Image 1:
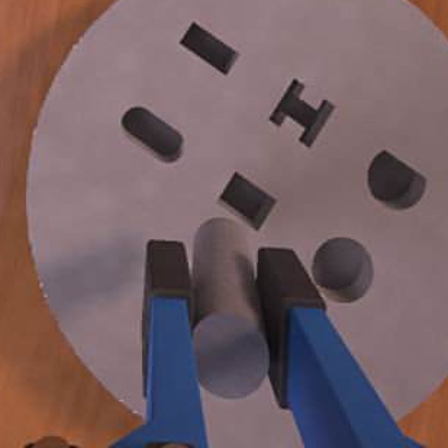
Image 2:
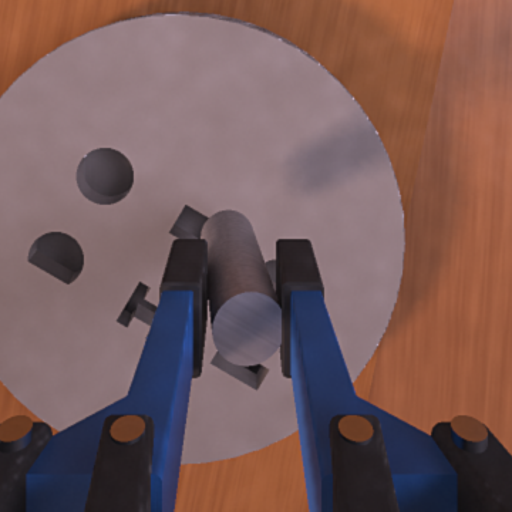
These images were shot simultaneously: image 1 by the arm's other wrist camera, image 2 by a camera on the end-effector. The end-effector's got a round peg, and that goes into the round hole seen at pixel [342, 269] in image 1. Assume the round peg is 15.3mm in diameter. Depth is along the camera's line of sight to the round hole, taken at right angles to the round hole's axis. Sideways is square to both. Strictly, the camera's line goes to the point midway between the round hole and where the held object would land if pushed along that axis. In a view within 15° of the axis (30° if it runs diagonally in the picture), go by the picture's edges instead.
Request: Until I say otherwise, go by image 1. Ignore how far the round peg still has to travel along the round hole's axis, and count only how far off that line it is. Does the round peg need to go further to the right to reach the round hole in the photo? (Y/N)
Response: Y

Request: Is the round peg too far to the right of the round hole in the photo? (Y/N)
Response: N

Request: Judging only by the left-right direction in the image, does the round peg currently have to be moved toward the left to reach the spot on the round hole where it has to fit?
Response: No

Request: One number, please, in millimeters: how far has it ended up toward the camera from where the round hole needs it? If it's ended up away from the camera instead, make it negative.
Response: +31.6 mm

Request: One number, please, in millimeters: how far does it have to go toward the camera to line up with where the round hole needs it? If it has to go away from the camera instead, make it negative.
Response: -31.6 mm

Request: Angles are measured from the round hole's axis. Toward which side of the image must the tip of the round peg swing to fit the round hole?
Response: Left

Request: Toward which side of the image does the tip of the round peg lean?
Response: Right

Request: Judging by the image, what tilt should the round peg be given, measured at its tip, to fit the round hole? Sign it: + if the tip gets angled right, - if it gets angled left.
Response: -6.8°
